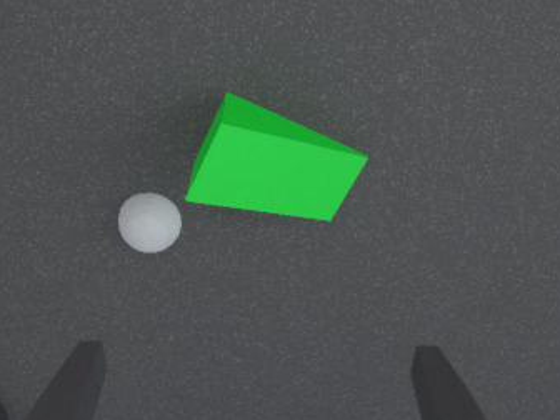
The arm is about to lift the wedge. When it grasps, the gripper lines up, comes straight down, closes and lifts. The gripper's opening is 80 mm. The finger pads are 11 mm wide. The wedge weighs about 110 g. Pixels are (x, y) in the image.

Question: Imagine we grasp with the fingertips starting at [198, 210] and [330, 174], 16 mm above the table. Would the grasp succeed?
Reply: No
